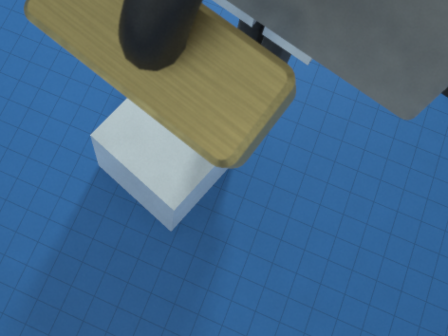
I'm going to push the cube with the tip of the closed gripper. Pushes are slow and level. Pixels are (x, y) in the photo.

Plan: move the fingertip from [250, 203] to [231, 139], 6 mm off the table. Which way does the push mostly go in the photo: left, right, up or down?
up

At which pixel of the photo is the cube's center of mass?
[168, 148]

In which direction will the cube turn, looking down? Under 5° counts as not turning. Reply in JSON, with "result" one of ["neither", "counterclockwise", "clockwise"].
{"result": "counterclockwise"}
